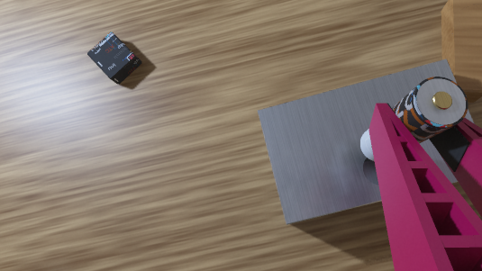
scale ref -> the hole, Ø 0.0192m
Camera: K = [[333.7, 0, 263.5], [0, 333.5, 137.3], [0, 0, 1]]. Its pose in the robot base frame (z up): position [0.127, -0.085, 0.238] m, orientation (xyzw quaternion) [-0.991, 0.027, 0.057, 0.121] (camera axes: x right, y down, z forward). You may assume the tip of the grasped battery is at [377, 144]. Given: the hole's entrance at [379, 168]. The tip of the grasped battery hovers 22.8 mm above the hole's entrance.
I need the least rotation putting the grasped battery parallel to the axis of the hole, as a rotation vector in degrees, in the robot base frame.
[0, -7, 0]
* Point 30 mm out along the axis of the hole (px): [392, 159]

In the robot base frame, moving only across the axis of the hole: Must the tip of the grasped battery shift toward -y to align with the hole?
Yes
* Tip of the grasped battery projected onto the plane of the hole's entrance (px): [369, 153]

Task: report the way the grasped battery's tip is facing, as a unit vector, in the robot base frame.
[-0.12, 0.00, -0.99]
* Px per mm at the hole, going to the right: 1.8
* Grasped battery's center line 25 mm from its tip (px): [395, 132]
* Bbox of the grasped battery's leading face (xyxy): [360, 128, 394, 161]

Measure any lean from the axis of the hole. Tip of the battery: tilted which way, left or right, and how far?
7° to the left

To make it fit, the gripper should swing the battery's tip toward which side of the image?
Right
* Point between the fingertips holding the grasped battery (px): [405, 117]

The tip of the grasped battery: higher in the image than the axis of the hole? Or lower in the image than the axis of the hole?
Higher
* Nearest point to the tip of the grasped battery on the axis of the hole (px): [389, 162]
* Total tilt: 7°
